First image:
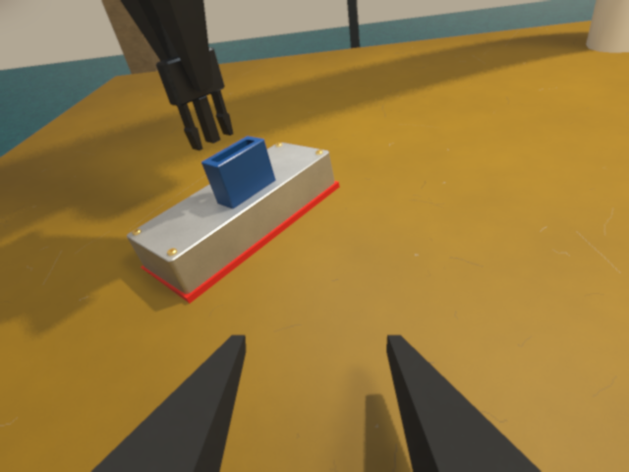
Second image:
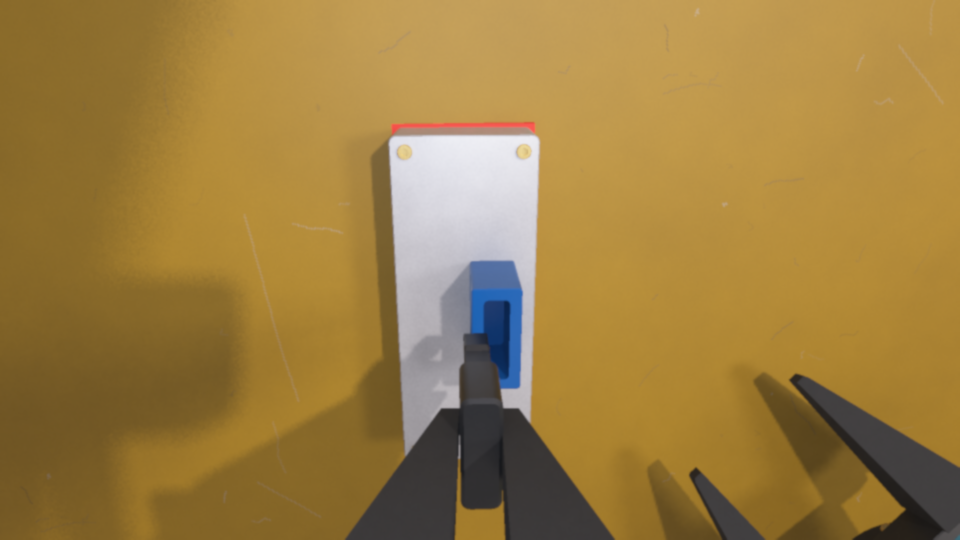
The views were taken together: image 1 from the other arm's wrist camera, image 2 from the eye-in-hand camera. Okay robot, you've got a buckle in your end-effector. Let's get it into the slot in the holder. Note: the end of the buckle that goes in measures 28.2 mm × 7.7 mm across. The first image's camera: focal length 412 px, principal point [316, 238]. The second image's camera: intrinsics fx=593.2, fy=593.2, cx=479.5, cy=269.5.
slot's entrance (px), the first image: [233, 150]
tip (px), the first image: [213, 141]
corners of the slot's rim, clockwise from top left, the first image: [209, 160], [246, 139], [255, 140], [218, 162]
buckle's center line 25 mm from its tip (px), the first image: [199, 98]
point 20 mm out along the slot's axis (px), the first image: [221, 117]
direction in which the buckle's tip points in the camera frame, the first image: [0.17, 0.81, 0.56]
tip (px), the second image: [475, 369]
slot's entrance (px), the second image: [496, 341]
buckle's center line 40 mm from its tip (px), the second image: [480, 440]
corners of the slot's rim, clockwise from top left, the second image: [483, 300], [510, 300], [509, 379], [483, 379]
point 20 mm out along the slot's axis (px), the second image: [500, 371]
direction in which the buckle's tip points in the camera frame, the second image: [-0.04, -0.30, 0.95]
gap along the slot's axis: 7.5 mm
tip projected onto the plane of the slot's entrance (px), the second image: [474, 358]
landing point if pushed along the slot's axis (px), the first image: [217, 153]
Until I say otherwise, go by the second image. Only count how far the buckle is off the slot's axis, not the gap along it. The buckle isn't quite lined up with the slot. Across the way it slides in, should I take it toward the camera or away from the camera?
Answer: toward
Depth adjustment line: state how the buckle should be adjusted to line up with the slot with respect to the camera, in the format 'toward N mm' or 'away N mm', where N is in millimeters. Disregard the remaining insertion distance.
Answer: toward 5.5 mm
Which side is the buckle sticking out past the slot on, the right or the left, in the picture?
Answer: left
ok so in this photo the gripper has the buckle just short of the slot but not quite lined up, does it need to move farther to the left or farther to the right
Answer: farther to the right
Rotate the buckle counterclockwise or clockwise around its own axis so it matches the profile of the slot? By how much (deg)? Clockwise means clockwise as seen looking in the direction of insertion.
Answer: 0°
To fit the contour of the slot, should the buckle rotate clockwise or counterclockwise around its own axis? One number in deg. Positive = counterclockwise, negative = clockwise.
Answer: 0
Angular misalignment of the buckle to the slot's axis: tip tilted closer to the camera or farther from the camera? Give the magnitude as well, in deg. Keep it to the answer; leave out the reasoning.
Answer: farther, 2°
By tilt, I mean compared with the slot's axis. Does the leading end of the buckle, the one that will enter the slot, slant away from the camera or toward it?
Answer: away
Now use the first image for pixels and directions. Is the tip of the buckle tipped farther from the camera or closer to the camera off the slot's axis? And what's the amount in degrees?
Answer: closer, 1°
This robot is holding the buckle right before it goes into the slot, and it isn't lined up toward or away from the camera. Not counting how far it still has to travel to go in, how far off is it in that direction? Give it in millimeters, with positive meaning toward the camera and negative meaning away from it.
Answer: -3.1 mm
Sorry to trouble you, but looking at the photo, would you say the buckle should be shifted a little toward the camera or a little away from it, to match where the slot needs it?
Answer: toward
